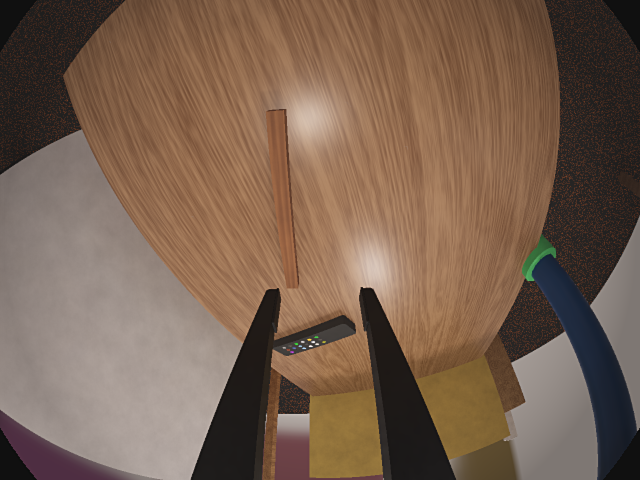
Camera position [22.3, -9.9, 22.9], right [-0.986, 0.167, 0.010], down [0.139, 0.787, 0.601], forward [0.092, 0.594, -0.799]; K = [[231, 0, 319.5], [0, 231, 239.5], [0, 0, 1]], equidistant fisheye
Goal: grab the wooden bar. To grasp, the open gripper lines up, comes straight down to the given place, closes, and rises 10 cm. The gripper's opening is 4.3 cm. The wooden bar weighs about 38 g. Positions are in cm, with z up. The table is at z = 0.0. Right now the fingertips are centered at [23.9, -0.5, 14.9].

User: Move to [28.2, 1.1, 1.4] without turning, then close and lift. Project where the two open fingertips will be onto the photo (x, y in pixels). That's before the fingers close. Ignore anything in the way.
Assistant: [261, 209] and [301, 208]

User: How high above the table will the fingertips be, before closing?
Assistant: 1.4 cm

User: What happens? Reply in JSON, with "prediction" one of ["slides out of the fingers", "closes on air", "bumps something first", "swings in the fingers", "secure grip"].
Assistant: {"prediction": "secure grip"}
